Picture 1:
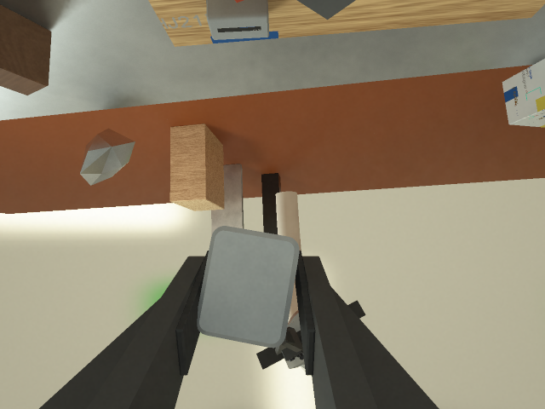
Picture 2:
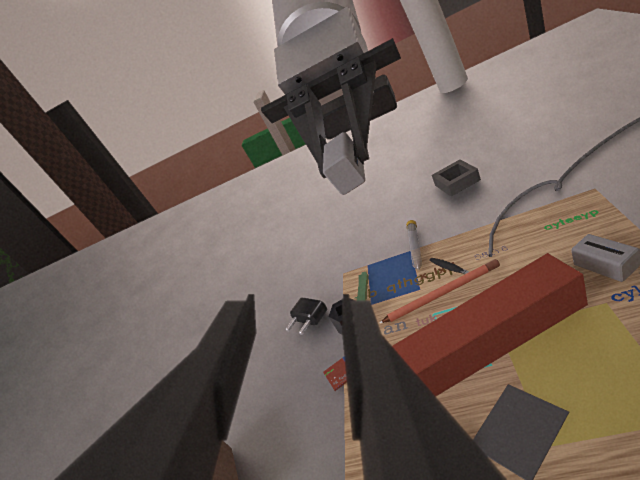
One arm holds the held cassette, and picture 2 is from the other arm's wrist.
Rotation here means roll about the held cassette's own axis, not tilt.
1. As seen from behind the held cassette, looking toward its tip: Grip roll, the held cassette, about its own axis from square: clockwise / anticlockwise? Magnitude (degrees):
Clockwise, 10 degrees
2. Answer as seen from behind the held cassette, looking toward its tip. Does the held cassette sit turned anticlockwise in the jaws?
No
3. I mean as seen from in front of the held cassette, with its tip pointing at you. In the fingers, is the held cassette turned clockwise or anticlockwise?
Anticlockwise
